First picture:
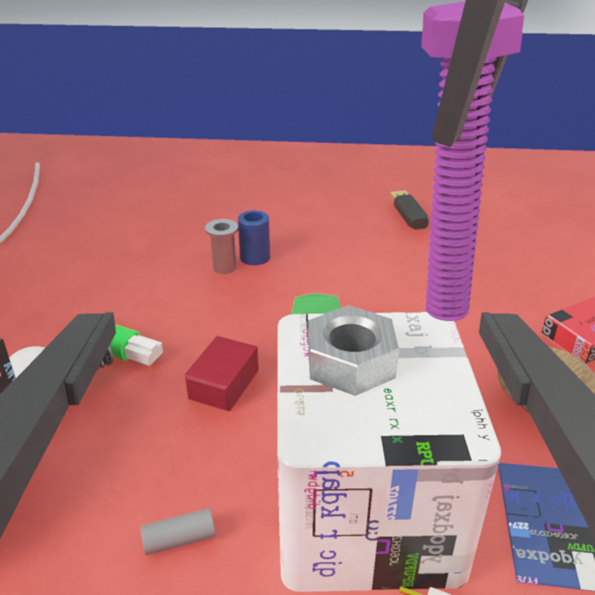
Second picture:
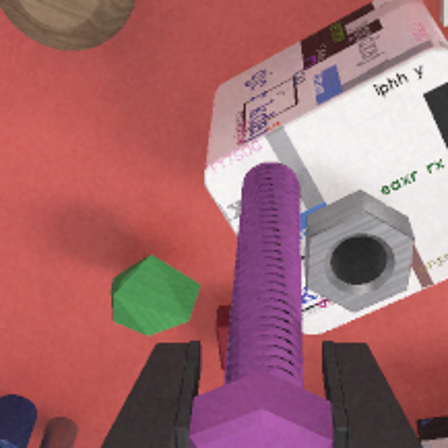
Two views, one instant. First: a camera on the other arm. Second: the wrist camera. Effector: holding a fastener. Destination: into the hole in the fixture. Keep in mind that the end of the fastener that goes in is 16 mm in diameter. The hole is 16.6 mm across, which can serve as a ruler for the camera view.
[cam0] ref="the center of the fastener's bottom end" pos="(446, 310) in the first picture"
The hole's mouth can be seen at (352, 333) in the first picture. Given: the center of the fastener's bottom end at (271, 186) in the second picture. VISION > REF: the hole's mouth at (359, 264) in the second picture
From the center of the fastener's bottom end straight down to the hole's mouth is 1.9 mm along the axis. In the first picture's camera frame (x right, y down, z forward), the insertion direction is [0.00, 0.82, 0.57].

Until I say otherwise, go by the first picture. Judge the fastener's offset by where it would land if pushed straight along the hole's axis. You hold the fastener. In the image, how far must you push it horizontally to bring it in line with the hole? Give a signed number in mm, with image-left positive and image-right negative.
+32.1 mm
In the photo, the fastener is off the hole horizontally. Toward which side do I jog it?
The left side
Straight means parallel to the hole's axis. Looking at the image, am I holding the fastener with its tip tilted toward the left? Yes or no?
No
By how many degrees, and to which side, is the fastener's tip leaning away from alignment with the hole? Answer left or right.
3 degrees, right
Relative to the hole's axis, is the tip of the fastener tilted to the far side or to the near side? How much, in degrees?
3 degrees to the near side
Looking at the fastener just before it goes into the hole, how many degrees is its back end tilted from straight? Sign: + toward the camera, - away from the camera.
-3°
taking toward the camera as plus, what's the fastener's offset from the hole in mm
-17.5 mm
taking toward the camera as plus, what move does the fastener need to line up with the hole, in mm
+17.5 mm
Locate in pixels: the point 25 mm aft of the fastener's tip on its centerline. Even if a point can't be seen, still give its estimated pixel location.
(452, 248)
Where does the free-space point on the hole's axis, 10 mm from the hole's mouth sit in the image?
(353, 310)
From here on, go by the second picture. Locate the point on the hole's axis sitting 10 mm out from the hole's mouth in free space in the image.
(362, 282)
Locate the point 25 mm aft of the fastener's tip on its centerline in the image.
(269, 236)
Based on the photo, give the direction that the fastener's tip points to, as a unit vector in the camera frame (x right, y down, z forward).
[0.03, -0.63, 0.78]
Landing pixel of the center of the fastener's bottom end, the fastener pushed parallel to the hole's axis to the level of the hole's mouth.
(271, 183)
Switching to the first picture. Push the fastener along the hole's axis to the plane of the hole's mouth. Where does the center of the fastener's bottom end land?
(446, 314)
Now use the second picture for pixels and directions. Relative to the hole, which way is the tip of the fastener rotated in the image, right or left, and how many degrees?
Right, 2 degrees
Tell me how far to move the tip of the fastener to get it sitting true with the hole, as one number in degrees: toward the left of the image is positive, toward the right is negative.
2°
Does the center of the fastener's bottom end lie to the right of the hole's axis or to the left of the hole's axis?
left
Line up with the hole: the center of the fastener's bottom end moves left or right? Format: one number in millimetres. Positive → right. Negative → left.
22.0
